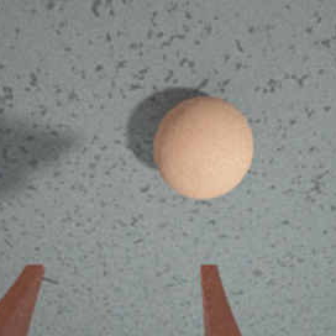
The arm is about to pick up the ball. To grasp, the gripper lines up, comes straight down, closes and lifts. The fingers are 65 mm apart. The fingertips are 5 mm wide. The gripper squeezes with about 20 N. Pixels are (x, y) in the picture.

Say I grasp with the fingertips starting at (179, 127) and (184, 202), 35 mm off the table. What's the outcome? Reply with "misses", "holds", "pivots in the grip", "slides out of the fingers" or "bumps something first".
bumps something first
